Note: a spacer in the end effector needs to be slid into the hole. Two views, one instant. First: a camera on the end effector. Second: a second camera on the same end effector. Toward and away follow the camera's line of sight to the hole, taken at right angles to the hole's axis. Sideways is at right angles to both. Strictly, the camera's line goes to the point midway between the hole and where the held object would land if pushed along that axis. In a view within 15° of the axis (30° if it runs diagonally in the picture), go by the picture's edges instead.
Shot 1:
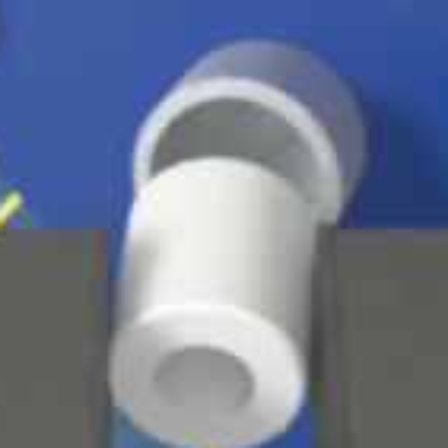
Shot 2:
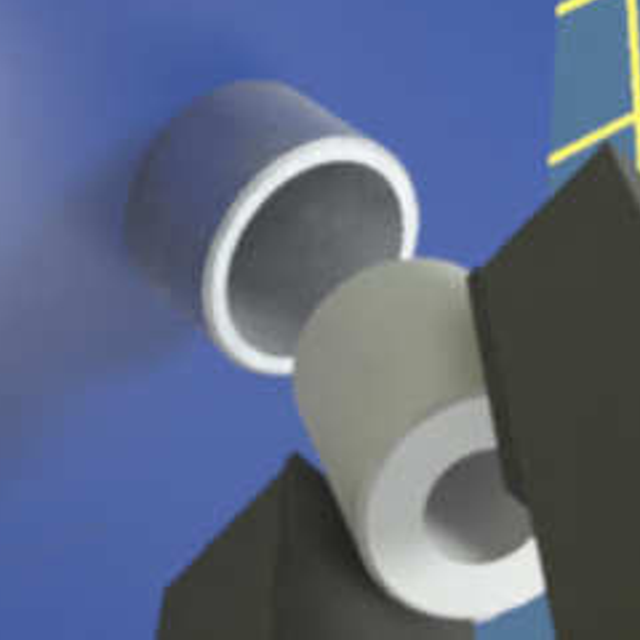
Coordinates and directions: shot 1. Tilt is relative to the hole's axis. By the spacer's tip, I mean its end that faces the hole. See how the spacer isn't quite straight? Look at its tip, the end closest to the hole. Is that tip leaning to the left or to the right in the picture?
Left
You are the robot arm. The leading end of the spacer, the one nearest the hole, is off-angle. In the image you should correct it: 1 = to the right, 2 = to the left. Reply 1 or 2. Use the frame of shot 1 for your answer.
1
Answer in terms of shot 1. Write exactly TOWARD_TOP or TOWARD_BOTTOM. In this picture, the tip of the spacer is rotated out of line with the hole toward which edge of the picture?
TOWARD_TOP
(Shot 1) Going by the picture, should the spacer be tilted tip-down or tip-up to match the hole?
tip-down
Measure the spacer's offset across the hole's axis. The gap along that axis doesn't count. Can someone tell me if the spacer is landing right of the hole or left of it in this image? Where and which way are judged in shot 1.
It's landing right of it.
